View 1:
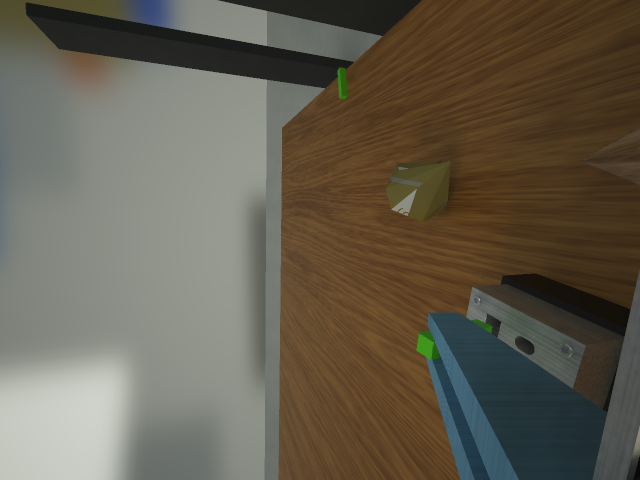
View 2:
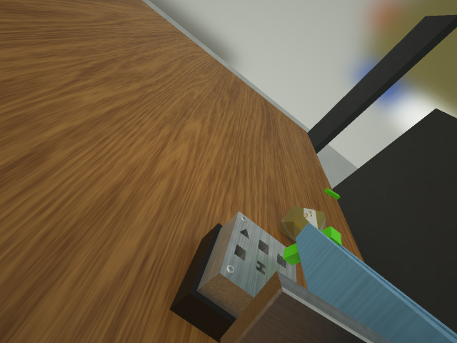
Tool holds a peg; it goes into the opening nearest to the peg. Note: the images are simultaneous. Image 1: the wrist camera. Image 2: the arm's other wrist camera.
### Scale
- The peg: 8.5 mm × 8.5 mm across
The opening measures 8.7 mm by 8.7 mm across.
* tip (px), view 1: [483, 330]
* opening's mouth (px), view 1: [492, 325]
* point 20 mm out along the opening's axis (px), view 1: [460, 329]
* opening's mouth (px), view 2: [281, 260]
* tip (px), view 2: [287, 257]
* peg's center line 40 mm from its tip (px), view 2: [335, 235]
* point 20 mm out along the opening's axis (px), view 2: [301, 247]
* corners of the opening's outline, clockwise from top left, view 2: [277, 252], [286, 259], [286, 268], [277, 262]
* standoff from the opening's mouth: 7 mm
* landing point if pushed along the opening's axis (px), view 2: [280, 261]
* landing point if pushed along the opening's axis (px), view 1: [494, 328]

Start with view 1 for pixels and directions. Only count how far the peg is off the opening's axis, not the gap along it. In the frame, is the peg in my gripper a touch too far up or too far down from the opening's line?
down

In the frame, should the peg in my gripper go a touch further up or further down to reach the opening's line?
up

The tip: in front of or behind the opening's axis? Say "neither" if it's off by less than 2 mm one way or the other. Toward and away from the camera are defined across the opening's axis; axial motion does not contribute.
neither

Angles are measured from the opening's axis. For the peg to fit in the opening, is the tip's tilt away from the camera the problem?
Yes

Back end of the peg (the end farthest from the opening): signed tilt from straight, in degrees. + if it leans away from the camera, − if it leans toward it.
-9°
